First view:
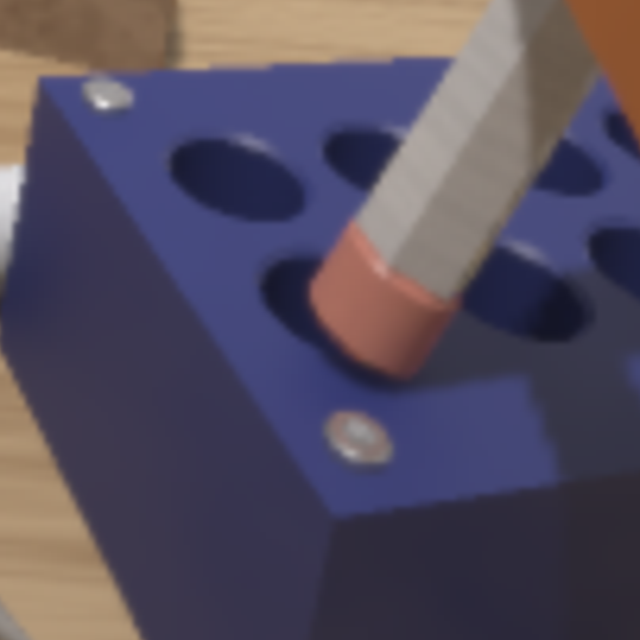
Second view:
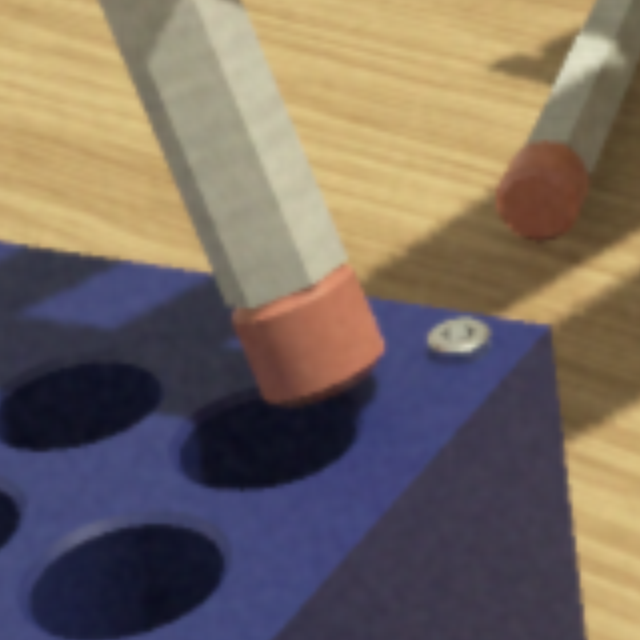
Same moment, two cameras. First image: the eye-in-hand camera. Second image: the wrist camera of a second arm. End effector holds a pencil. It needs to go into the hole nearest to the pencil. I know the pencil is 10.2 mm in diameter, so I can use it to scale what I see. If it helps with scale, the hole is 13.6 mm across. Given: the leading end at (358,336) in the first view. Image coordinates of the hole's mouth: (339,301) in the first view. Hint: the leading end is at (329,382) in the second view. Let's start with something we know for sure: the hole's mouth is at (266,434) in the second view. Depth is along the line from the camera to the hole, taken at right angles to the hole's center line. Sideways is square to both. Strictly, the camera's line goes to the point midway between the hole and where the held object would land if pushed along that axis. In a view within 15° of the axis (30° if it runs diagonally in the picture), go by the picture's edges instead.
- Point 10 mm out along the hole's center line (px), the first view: (360,201)
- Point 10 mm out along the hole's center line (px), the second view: (246,321)
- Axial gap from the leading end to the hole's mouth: 0.16 cm
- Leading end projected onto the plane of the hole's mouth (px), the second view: (331,399)
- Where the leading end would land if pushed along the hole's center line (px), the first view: (354,352)

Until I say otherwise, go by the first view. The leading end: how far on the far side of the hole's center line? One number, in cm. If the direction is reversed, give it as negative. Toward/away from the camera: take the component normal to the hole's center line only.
-0.60

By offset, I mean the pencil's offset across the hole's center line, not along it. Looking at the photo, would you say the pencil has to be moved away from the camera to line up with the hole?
Yes

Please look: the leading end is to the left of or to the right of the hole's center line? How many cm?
Right, 0.21 cm

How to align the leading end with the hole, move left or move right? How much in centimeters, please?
Left, 0.21 cm

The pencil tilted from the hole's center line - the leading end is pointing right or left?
Left

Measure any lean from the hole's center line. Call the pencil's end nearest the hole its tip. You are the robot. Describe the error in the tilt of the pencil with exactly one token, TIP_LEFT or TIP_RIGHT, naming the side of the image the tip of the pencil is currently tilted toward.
TIP_LEFT

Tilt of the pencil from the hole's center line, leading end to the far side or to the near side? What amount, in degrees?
Near side, 10 degrees

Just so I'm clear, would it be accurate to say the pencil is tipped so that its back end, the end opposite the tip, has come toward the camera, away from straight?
No

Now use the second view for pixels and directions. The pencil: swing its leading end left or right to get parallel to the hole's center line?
Left

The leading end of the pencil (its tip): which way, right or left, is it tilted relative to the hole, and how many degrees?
Right, 13°

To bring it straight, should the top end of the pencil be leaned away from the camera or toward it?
Lean it 16 degrees toward the camera.

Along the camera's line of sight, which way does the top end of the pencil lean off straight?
Away from the camera
